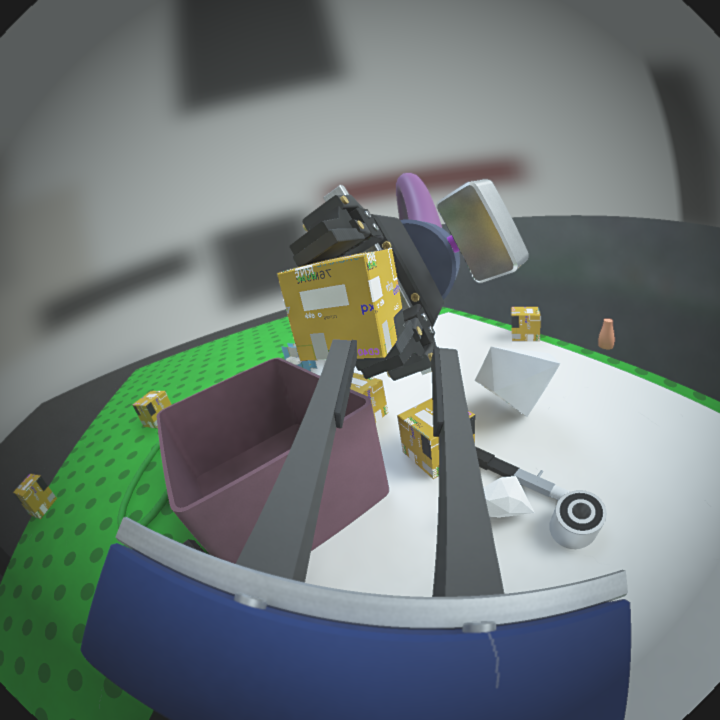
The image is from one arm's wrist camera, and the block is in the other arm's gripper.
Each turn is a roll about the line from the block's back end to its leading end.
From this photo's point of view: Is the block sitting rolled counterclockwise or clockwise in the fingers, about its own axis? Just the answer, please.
clockwise
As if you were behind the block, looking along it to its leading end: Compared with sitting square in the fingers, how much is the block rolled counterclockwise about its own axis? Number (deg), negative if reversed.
19
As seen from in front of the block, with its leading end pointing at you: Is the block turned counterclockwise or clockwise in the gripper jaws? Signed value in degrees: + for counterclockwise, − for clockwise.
-19
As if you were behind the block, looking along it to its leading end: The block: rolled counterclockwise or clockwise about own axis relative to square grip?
counterclockwise
